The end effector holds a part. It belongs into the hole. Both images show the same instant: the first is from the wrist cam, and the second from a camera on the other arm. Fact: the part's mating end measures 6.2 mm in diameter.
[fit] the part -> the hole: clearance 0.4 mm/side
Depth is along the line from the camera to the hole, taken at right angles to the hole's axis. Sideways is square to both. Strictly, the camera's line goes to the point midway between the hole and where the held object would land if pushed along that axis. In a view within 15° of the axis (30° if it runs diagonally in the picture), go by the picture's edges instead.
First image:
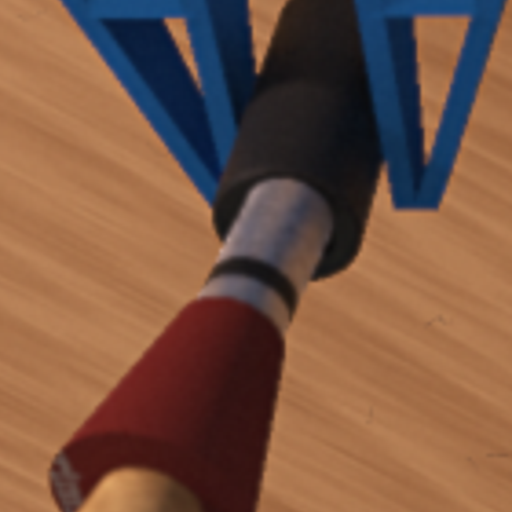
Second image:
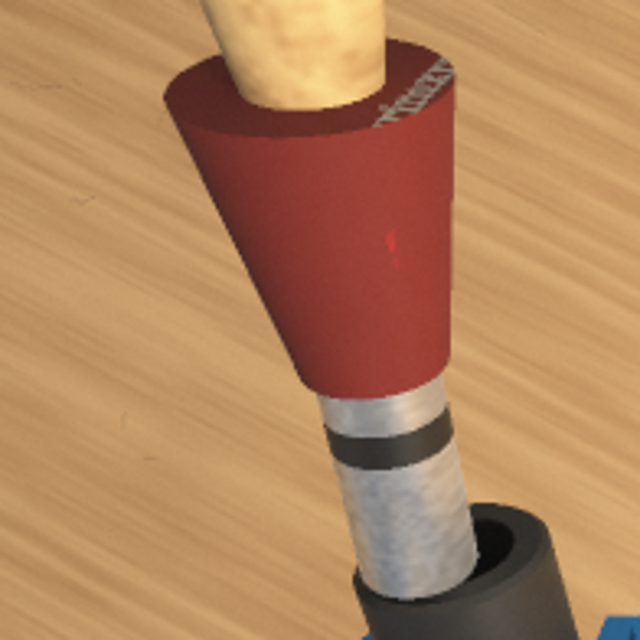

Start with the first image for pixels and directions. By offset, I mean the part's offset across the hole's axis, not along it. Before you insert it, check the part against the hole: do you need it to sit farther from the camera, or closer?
Farther

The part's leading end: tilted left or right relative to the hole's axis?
Right

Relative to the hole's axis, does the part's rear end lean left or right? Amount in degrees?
5° left
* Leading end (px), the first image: (291, 211)
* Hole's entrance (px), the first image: (286, 229)
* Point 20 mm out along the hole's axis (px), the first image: (225, 425)
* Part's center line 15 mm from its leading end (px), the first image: (224, 351)
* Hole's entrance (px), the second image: (451, 552)
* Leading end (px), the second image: (420, 566)
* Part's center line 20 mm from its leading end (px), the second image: (350, 252)
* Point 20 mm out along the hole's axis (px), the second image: (351, 239)
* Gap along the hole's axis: 0.4 mm
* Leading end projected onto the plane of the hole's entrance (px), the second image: (422, 572)
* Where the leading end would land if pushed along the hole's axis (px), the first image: (292, 207)

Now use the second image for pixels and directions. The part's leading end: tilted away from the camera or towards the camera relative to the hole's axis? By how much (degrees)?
4° away
